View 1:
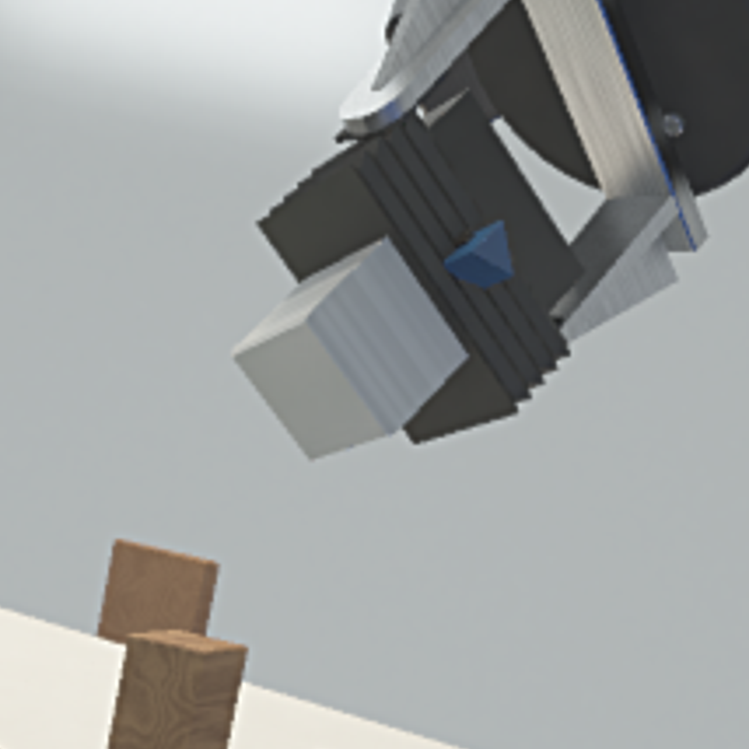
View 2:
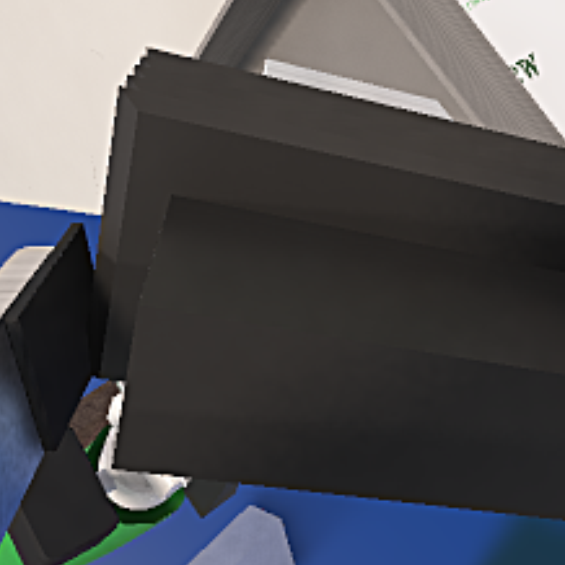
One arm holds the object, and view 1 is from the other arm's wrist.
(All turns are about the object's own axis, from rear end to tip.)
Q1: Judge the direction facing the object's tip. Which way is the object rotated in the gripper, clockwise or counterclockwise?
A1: counterclockwise

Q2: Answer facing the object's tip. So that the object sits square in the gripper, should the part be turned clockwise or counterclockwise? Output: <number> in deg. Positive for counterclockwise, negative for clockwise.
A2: -16.0
